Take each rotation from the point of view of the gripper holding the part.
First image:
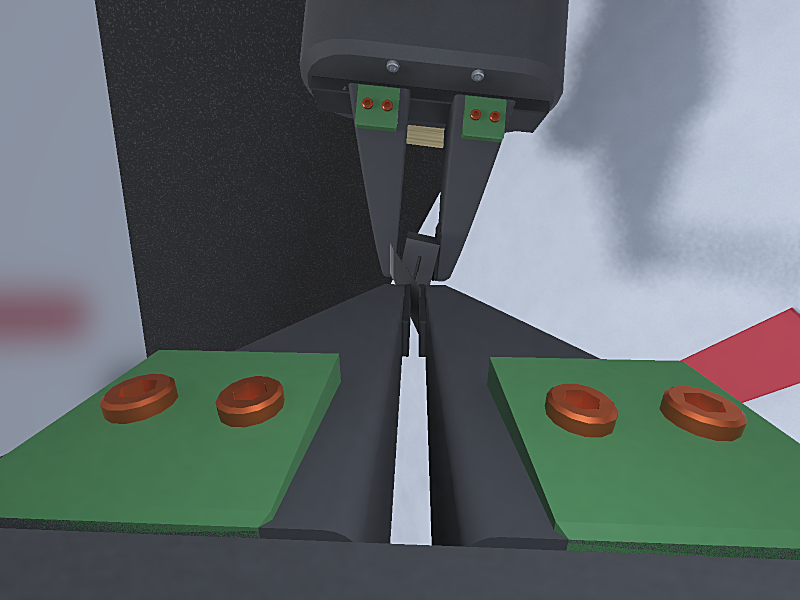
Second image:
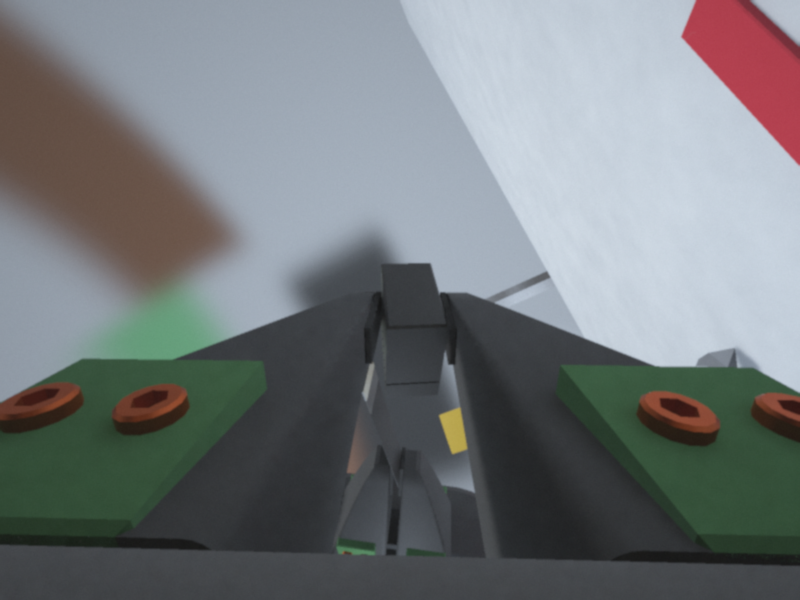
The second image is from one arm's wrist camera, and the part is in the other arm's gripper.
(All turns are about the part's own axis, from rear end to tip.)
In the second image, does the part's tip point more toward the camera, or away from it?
Toward
